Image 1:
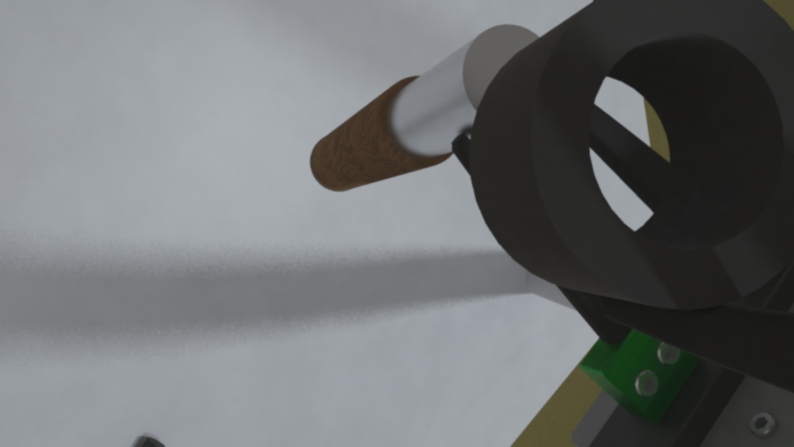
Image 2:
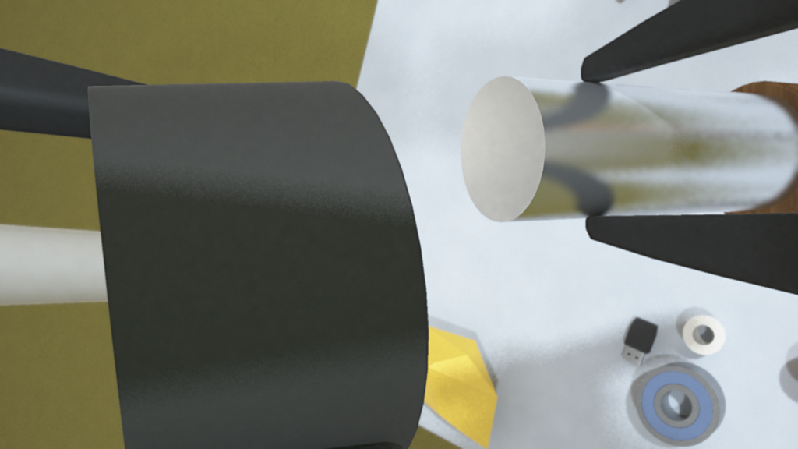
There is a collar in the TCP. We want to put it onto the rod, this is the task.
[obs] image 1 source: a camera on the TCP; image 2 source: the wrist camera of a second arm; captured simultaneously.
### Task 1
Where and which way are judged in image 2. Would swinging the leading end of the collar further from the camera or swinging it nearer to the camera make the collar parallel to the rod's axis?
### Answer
further
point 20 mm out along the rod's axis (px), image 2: [354, 148]
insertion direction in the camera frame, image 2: [0.90, -0.04, 0.44]
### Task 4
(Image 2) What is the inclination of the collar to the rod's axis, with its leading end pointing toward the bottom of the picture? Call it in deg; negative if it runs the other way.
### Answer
-4
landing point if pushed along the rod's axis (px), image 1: [510, 174]
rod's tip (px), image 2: [498, 150]
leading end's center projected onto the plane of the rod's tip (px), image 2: [558, 256]
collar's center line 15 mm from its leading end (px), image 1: [656, 147]
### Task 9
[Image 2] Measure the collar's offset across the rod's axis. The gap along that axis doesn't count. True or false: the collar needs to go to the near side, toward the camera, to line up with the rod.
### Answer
False
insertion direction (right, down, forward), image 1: [-0.28, 0.01, 0.96]
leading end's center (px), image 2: [348, 272]
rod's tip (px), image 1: [511, 76]
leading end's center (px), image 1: [593, 159]
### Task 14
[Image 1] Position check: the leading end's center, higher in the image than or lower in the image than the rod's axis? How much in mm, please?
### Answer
16.2 mm lower
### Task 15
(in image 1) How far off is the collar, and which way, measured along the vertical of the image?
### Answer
16.2 mm toward the bottom
